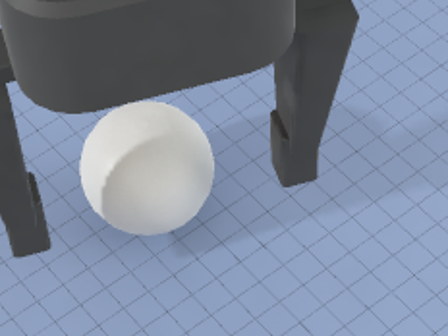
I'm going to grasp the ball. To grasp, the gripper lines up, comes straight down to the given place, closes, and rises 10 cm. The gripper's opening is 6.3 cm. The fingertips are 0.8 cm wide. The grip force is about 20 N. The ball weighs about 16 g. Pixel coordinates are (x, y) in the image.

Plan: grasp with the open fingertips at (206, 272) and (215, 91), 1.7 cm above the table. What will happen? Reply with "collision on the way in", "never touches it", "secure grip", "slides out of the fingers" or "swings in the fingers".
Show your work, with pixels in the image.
Way in: clear.
The fingers overlap it by 1.3 cm from their tips.
They meet a corner or a slope.
That's too steep for friction to hold.
Answer: slides out of the fingers
